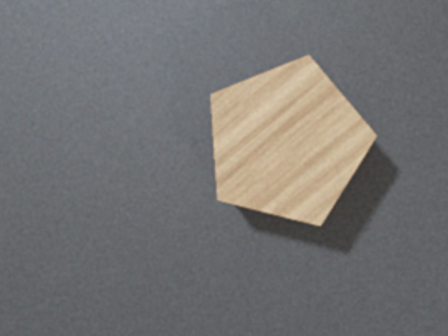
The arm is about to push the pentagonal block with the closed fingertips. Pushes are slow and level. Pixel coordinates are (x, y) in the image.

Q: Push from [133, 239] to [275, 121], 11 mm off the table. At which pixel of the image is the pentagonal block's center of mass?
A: [289, 144]

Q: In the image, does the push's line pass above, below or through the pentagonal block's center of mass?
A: Above it

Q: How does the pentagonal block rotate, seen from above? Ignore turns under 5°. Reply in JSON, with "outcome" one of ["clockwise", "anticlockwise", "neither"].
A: {"outcome": "clockwise"}
